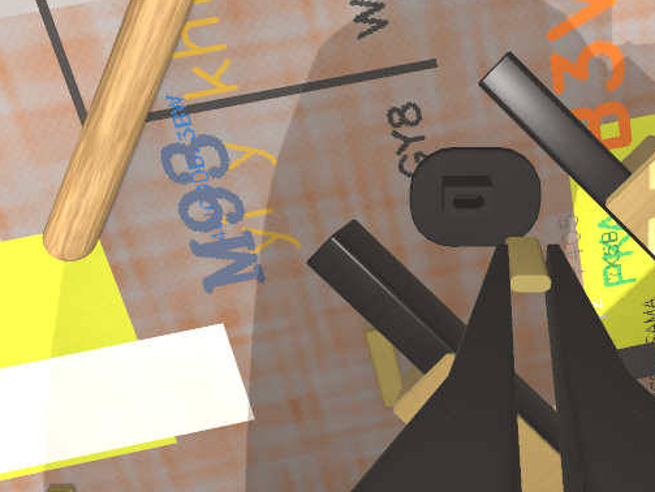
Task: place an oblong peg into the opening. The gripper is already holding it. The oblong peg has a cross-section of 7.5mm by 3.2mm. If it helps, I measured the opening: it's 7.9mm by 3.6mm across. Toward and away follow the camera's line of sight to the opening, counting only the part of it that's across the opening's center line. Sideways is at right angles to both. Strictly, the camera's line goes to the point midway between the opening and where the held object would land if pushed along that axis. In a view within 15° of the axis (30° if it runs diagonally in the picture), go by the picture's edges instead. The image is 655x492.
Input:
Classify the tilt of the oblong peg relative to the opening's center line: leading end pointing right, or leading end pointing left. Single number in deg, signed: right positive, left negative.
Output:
+4.2
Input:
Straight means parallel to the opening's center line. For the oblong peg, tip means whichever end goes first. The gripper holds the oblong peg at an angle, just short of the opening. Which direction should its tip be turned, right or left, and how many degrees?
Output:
Left, 4.2 degrees
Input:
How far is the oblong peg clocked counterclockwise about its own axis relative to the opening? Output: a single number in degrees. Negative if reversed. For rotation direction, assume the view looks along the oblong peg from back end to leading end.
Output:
+1.3
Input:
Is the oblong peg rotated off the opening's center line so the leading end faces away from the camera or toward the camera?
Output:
Away
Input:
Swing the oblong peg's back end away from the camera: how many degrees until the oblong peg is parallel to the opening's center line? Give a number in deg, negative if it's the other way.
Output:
+7.2
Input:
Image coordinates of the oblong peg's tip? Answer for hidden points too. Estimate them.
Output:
(522,243)
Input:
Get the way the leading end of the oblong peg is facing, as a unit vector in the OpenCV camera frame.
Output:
[0.00, -0.23, 0.97]
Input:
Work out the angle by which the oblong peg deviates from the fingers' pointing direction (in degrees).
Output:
23.4°
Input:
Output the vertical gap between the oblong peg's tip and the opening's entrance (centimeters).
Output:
3.35 cm
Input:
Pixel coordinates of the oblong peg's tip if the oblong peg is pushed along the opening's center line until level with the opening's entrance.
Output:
(500,197)
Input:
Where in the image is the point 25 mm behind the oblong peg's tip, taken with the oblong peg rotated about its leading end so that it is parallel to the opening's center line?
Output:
(545,293)
